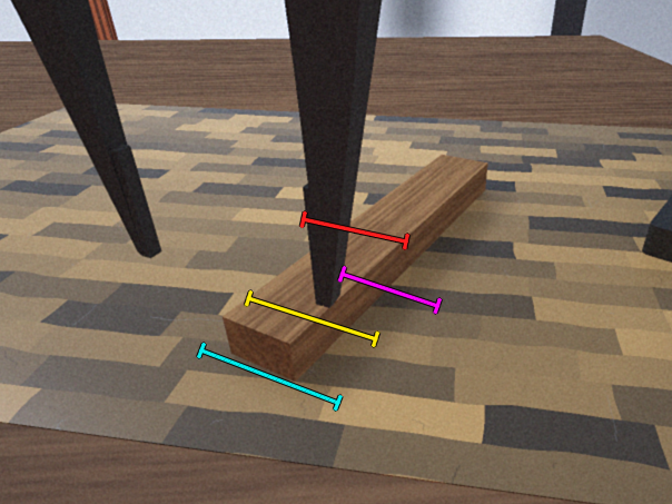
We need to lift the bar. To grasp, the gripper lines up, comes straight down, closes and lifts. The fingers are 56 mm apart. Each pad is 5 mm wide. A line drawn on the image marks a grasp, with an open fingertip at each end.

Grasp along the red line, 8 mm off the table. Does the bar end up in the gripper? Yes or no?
No
